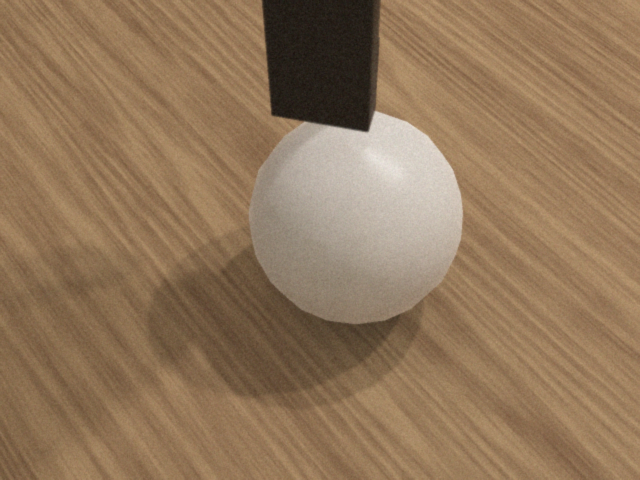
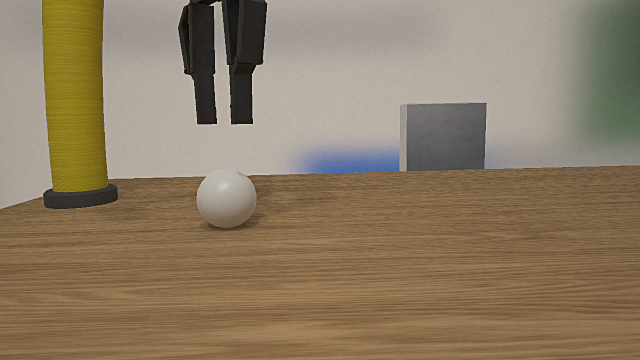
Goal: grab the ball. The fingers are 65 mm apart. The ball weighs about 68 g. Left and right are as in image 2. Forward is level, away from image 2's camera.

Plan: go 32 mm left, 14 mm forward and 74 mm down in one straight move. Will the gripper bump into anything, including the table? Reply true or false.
true
